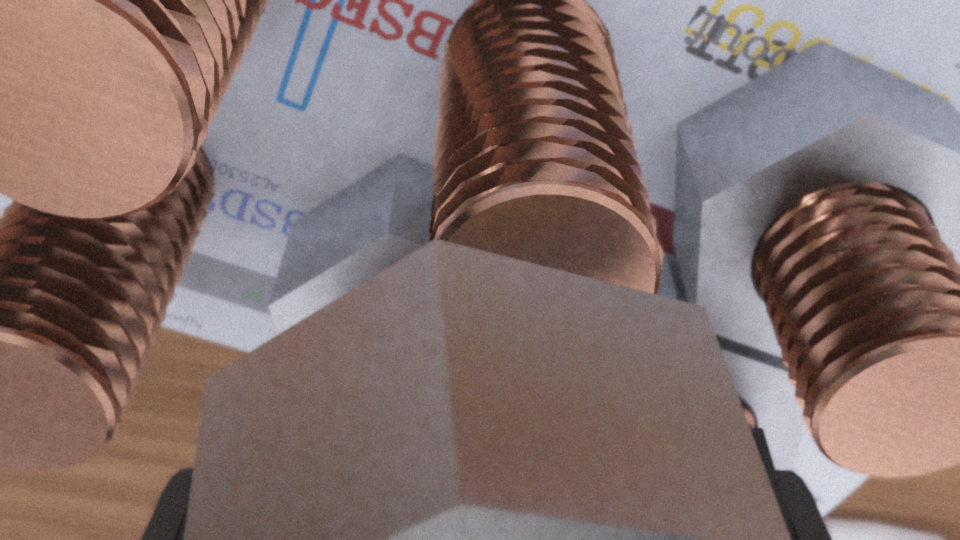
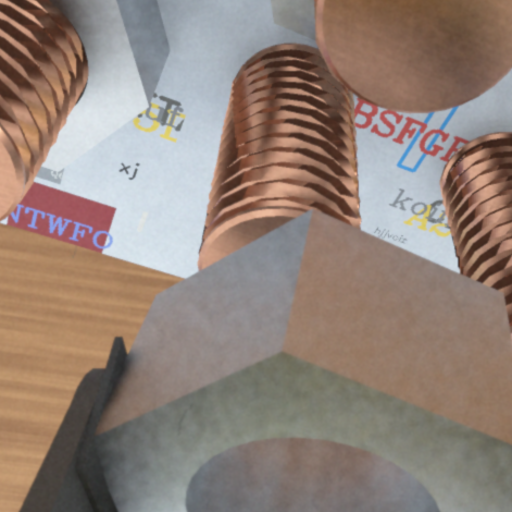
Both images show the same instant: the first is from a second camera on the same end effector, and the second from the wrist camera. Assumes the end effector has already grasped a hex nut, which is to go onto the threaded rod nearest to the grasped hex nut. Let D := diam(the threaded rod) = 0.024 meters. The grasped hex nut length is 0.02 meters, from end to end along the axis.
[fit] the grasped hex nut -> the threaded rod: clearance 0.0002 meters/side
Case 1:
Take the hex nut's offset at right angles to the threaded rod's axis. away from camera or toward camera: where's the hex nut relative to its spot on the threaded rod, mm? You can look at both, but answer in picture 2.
toward camera, 1.7 mm

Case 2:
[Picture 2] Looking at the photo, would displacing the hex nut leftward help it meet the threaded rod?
Yes

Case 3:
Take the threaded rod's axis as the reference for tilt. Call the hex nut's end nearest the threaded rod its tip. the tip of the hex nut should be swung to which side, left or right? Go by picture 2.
left

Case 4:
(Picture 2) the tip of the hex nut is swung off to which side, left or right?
right

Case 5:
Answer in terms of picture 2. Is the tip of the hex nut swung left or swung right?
It's swung right.

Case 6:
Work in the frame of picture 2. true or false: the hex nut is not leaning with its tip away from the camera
false

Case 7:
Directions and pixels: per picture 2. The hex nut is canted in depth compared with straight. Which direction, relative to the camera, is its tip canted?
Away from the camera
